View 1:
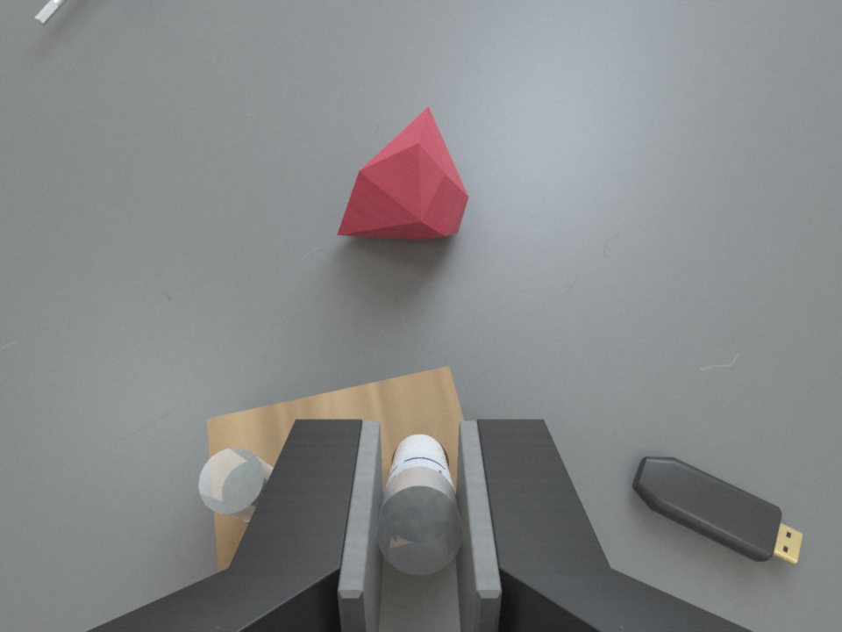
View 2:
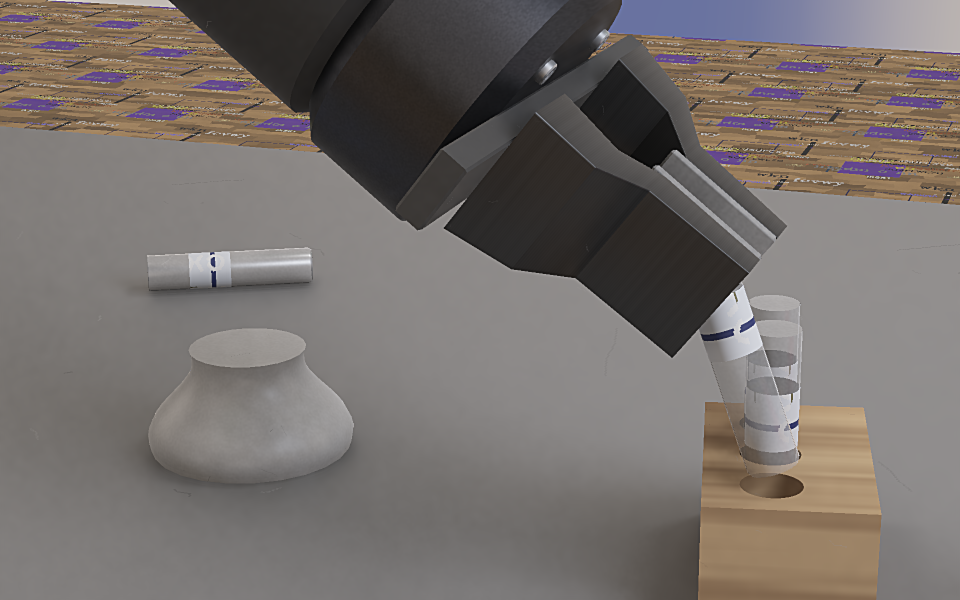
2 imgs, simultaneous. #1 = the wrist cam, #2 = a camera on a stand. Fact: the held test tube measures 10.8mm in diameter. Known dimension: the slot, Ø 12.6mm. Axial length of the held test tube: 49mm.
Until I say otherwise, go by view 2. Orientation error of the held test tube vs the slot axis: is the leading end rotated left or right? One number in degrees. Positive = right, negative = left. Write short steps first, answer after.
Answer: Leading end at (774, 467)
30 mm back along its center line: (727, 326)
If it were straight, that would be at (780, 323)
The difference has a component of 53.2 px left
At about 5.21 px/mm, that's 53.2 / 5.21 = 10.2 mm
Its upper end leans asin(10.2 / 30) = 20° that way, so its leading end points right
Answer: 20
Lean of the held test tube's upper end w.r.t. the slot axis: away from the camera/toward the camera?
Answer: away
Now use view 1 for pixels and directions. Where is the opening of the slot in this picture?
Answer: (420, 464)
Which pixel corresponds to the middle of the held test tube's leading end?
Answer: (419, 459)
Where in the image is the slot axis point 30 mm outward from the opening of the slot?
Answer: (422, 432)
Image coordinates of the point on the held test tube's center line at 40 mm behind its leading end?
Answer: (419, 509)
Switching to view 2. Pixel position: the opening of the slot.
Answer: (771, 485)
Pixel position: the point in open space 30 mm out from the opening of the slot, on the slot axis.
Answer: (777, 342)
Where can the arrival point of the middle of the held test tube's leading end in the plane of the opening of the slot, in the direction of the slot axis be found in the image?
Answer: (773, 485)
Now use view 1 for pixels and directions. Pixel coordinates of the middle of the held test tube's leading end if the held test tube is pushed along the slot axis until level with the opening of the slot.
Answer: (419, 462)
